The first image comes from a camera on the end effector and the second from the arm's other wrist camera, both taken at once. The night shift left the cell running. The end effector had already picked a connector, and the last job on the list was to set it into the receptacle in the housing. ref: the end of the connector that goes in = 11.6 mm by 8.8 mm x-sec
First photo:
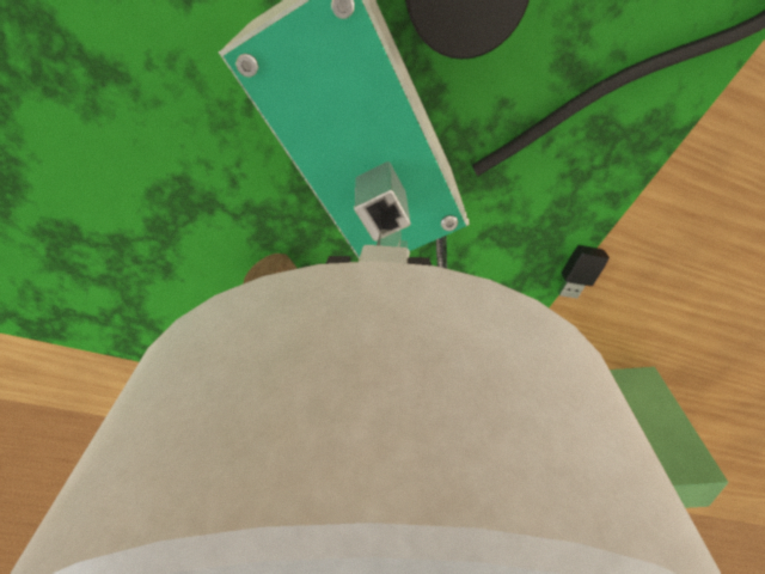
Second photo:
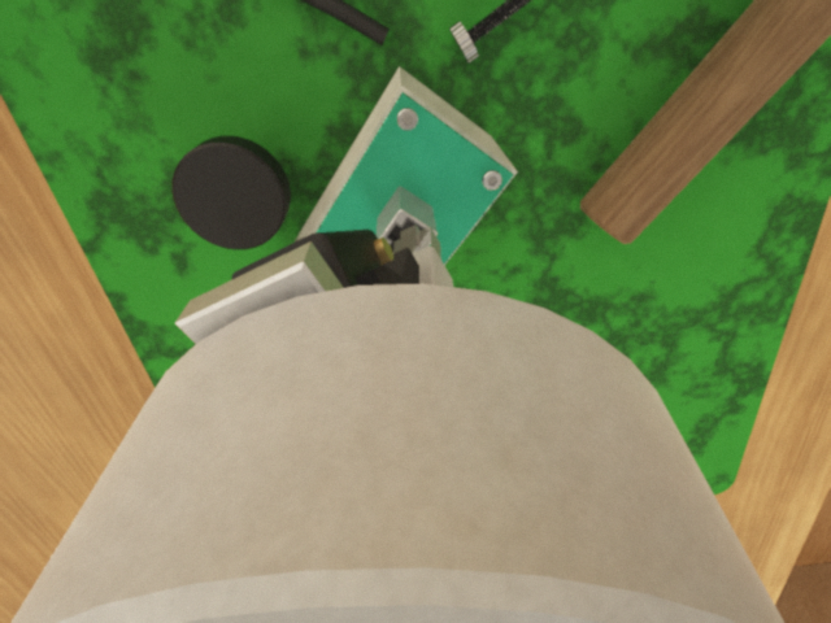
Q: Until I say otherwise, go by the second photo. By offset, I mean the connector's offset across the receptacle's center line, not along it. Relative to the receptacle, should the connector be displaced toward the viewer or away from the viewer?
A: Away from the viewer
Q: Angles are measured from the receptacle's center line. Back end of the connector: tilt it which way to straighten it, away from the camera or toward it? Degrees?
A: Toward the camera, 10.2°
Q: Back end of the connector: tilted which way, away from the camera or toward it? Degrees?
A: Away from the camera, 10.2°
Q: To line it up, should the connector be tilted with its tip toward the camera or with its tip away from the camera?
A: Tilt it 10.2° with its tip away from the camera.
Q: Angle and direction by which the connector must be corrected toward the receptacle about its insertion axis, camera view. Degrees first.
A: 28.4° counterclockwise
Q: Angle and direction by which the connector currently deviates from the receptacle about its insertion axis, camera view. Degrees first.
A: 28.4° clockwise
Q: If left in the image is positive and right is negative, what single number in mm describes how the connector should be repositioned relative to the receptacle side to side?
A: +3.2 mm
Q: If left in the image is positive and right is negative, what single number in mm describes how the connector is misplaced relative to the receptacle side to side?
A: -3.2 mm
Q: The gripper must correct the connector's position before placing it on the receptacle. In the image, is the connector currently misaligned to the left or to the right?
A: To the right
